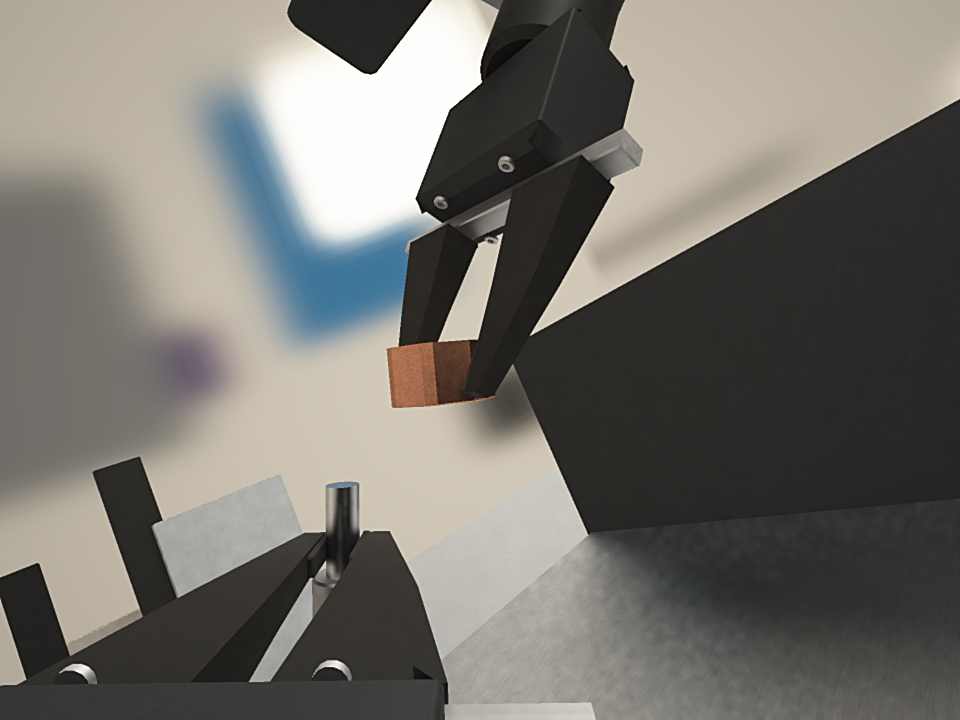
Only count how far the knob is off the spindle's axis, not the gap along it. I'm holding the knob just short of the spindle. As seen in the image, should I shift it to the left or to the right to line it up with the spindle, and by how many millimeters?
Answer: To the left, 27.5 mm
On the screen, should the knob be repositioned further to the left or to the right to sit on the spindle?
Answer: It should be repositioned further to the left.
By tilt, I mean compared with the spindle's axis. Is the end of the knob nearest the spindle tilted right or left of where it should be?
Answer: right
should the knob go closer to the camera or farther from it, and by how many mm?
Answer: closer to the camera, 10.2 mm
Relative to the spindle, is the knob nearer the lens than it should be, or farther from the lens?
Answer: Farther
